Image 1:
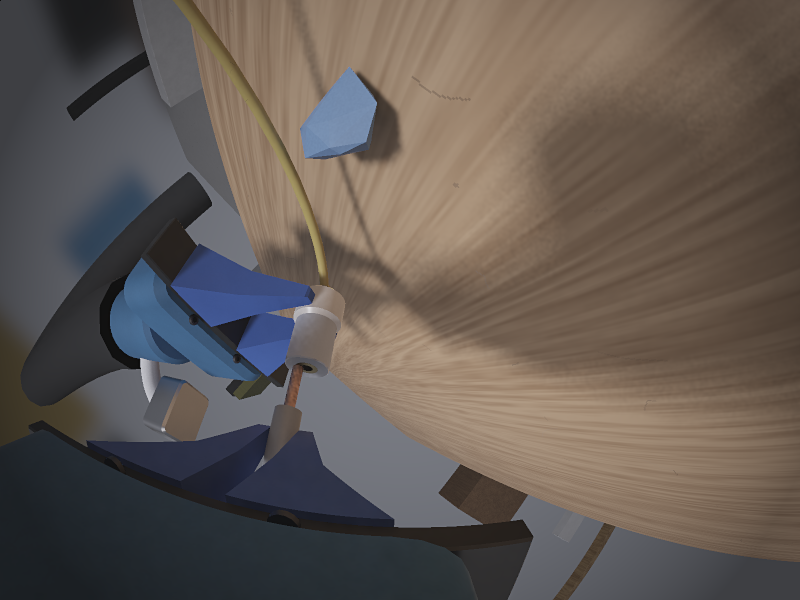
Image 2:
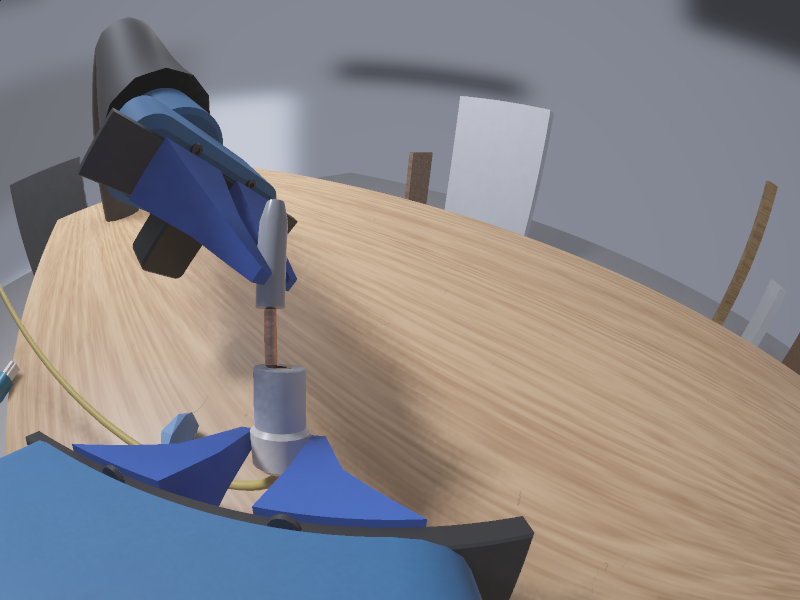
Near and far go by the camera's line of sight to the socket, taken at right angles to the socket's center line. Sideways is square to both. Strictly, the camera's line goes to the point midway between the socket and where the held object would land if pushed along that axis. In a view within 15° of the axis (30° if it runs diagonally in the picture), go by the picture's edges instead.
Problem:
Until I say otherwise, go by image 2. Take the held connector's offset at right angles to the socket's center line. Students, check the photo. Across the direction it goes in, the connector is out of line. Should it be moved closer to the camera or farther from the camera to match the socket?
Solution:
Farther
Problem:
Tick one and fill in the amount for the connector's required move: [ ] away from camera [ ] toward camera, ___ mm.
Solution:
Away from camera, 2 mm
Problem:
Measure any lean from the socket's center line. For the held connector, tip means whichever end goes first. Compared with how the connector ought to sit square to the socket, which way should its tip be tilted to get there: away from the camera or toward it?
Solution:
Away from the camera
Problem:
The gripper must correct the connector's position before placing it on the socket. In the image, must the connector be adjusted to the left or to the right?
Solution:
To the right
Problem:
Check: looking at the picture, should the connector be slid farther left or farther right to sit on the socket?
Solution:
Farther right
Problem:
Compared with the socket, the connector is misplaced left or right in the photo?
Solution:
Left
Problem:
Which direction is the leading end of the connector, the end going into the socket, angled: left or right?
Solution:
right
